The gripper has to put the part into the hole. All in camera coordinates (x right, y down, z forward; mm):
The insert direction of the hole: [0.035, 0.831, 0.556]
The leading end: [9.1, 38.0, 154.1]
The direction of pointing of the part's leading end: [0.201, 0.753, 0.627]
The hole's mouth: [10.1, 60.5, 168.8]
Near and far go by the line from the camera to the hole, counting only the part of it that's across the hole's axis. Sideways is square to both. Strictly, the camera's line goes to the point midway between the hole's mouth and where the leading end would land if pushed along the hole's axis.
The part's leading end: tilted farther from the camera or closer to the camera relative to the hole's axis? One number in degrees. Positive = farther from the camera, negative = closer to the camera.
6.4

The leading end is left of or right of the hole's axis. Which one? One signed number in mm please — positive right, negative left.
0

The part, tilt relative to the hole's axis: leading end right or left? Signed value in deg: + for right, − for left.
9.3
